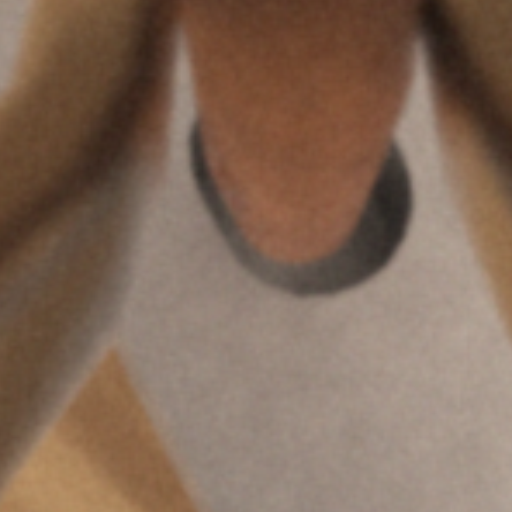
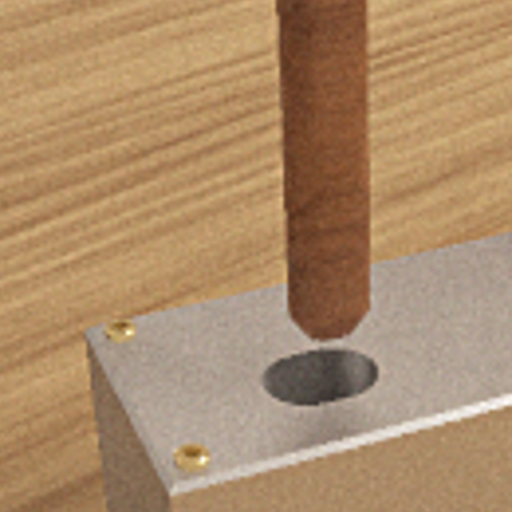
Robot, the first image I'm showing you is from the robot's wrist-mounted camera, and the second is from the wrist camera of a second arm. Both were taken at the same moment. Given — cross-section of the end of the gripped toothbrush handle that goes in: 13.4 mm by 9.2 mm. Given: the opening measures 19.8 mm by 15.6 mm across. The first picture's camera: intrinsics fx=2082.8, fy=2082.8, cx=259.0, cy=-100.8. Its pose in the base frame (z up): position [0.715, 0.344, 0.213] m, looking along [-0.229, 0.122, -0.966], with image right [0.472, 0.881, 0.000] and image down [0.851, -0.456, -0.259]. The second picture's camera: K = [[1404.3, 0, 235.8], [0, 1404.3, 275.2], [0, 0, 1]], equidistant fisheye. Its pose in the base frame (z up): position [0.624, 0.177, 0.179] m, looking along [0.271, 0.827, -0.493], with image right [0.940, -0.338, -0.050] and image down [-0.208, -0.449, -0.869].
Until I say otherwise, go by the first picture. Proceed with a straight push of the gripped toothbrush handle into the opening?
Yes. It's lined up and straight, so push it straight in.
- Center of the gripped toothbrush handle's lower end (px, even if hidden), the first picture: (282, 179)
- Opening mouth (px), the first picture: (300, 172)
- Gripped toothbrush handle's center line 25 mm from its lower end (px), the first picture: (286, 128)
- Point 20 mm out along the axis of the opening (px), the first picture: (306, 133)
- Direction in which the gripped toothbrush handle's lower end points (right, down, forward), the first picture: [0.00, 0.26, 0.97]
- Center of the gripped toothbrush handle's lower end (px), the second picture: (329, 330)
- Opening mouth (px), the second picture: (320, 375)
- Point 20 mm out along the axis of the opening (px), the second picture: (317, 271)
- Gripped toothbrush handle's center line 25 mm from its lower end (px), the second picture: (327, 192)
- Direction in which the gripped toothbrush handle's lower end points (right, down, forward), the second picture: [0.05, 0.87, 0.49]
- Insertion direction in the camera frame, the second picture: [0.05, 0.87, 0.49]
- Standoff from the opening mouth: 10 mm
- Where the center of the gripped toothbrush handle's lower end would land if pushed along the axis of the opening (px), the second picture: (330, 381)
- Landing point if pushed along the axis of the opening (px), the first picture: (280, 196)
